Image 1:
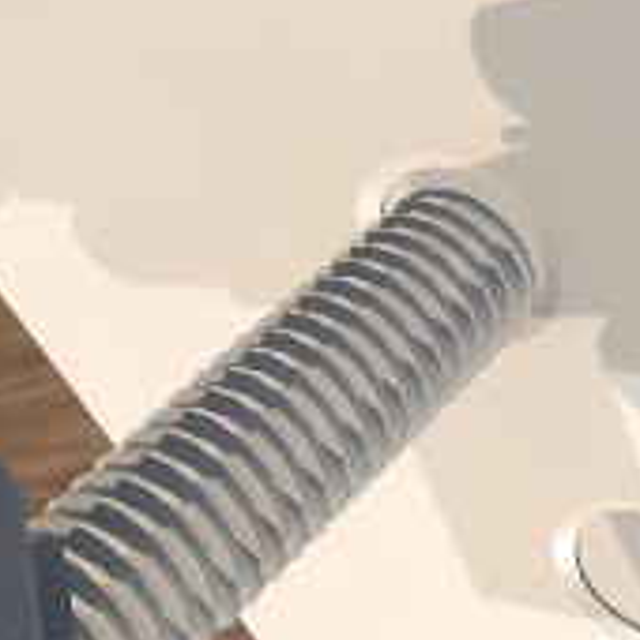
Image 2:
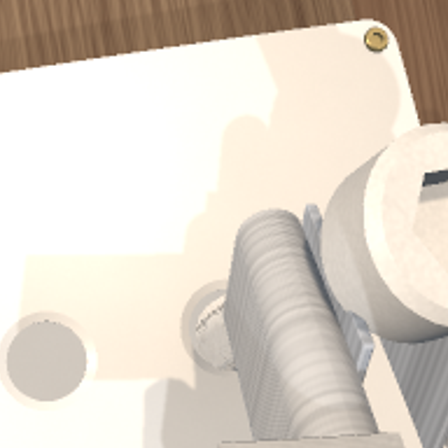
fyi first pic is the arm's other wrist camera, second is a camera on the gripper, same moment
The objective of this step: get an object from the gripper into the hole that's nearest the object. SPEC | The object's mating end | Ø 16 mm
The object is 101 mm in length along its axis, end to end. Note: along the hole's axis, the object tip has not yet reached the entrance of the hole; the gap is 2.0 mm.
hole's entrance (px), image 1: (457, 251)
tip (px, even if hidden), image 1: (463, 262)
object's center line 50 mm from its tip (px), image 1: (106, 597)
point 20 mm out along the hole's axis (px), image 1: (350, 375)
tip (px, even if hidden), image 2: (230, 335)
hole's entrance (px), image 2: (228, 327)
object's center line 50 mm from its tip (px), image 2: (314, 295)
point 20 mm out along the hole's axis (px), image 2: (251, 319)
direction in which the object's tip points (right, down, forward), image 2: [-0.05, 0.29, 0.95]
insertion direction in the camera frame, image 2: [0.01, 0.24, 0.97]
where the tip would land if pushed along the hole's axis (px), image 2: (228, 335)
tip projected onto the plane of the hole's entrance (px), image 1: (472, 250)
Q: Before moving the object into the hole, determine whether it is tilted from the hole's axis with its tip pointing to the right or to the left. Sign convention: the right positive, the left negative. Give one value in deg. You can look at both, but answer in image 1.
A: 4
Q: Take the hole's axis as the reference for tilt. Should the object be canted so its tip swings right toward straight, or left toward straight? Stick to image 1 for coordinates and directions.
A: Left
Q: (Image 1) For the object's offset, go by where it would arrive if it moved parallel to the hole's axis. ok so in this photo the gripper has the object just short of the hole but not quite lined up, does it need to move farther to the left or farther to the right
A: farther to the left
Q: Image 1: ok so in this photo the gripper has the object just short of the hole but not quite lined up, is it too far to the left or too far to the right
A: too far to the right
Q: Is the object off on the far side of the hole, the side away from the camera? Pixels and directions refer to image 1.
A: No
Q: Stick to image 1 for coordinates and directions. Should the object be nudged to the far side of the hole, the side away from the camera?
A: Yes
